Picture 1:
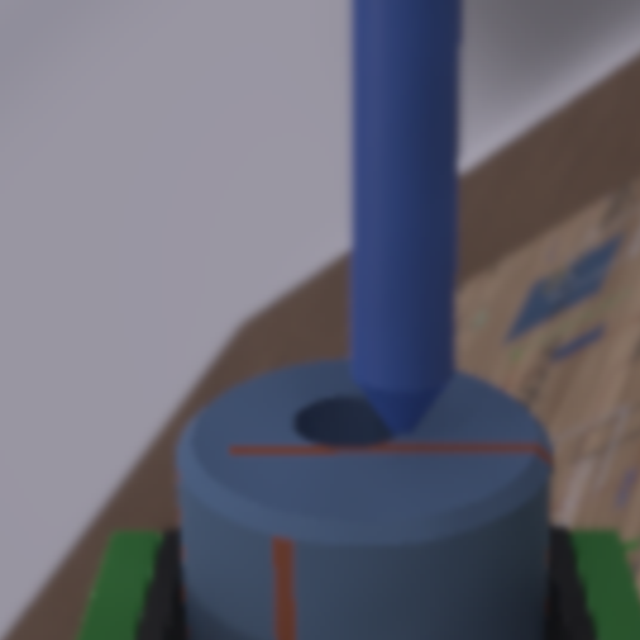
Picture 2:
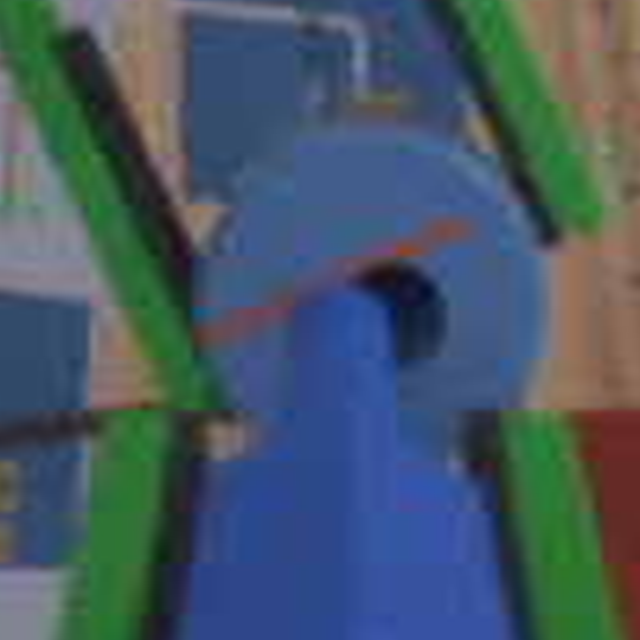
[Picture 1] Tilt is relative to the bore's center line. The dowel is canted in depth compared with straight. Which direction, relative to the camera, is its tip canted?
Toward the camera
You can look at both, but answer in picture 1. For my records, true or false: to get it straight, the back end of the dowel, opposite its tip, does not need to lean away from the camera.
True
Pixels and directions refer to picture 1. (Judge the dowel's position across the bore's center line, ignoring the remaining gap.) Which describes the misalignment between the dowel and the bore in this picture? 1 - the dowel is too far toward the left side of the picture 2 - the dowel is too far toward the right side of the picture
2
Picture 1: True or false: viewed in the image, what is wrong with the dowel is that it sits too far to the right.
True
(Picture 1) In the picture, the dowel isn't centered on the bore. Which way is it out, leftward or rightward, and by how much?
Rightward, 3.7 mm
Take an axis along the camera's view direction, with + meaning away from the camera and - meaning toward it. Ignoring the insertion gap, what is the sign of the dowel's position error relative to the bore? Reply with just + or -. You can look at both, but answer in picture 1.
-
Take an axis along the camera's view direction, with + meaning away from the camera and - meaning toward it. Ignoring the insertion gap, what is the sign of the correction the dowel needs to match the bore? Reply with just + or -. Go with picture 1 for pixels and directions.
+
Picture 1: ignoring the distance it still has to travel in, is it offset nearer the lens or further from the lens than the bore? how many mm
nearer the lens, 1.8 mm
